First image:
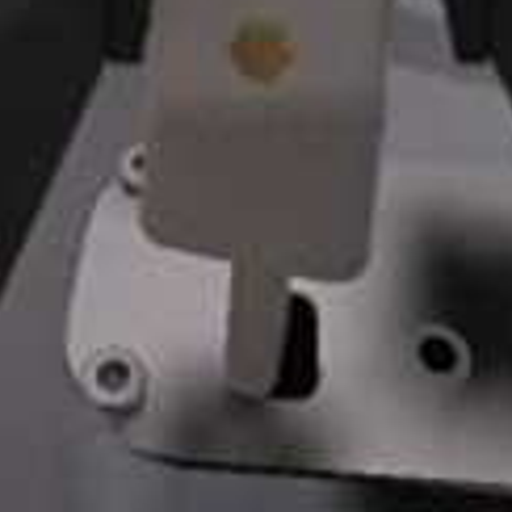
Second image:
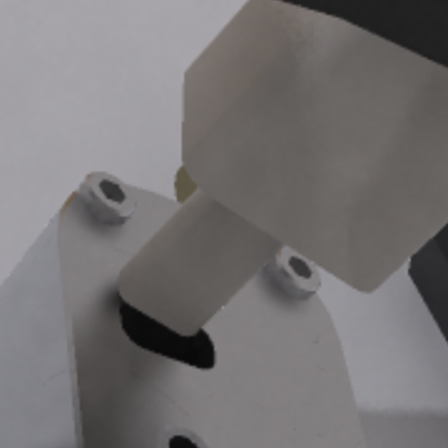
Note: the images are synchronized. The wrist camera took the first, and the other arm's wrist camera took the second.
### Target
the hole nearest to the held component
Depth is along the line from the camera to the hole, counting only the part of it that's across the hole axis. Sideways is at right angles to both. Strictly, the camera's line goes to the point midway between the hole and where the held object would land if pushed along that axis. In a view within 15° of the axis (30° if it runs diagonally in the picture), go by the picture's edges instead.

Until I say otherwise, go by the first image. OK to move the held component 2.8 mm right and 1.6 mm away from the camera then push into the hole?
No. Swing the held component's tail end 4 degrees towards the camera, pivoting on its tip. Roll it 11 degrees counterclockwise, as seen from its tail end. Then make that move, and guide it straight in.
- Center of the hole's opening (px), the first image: (287, 343)
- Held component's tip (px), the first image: (255, 350)
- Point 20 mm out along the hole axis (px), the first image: (308, 160)
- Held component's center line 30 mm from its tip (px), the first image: (279, 48)
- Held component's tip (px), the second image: (155, 304)
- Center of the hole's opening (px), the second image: (168, 335)
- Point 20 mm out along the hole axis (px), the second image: (293, 194)
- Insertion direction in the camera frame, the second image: [-0.55, 0.63, 0.54]
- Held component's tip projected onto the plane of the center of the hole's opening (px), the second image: (153, 307)
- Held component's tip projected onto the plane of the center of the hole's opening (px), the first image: (255, 354)
